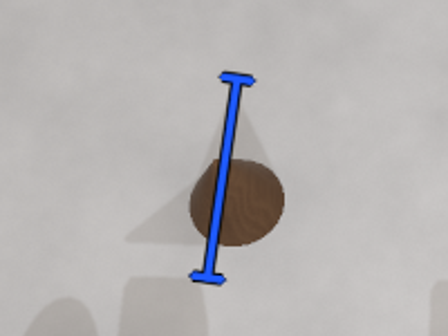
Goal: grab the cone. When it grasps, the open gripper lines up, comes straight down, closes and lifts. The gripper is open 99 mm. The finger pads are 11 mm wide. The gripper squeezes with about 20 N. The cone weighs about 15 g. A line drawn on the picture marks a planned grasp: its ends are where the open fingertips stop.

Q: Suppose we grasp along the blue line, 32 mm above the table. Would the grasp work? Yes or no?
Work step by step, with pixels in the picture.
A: Open fingertips: (207, 277) and (237, 78)
Way in: clear.
The fingers overlap it by 12 mm from their tips.
Width at the pads: 14 mm
Once gripped, the pads press on it about 25° from head-on.
Weight: about 15 g
Center of mass: (231, 192), 0 mm horizontally from the middle of where it's gripped
The pads can hold that.
Answer: Yes
